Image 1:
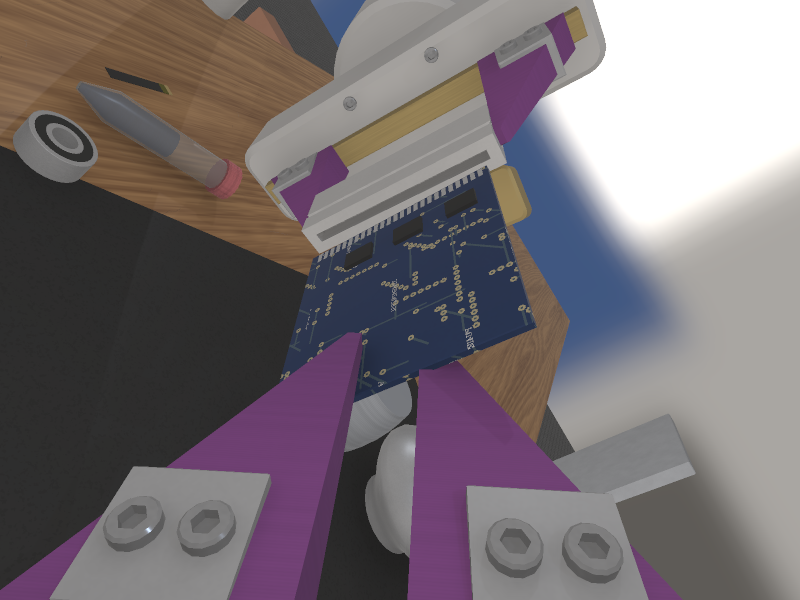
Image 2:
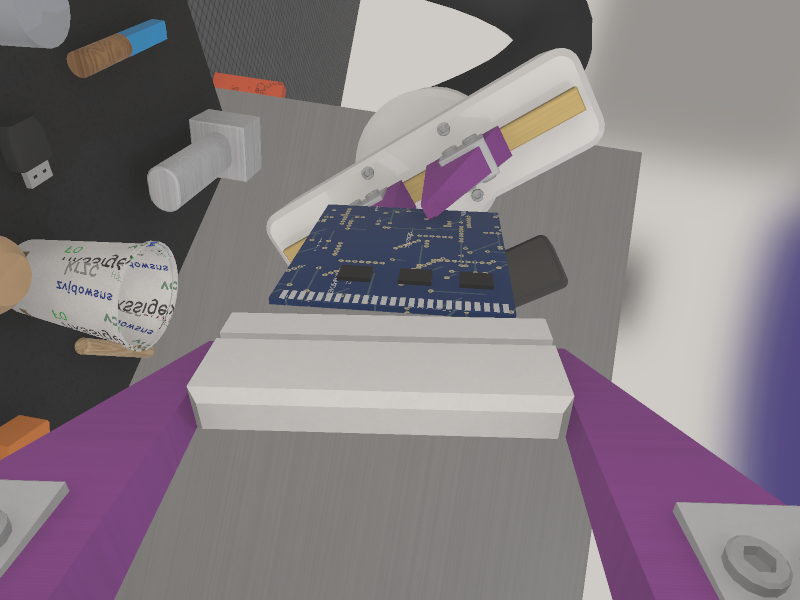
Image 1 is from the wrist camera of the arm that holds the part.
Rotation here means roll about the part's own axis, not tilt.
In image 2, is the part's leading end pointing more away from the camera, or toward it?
toward
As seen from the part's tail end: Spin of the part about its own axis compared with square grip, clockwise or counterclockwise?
counterclockwise
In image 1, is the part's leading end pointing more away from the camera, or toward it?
away
